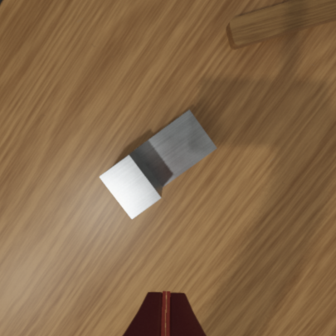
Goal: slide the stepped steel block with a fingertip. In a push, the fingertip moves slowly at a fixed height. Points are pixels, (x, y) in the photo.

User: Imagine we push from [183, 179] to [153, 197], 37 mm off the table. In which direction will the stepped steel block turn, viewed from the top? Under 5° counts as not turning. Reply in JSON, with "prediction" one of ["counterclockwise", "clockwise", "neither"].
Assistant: {"prediction": "clockwise"}
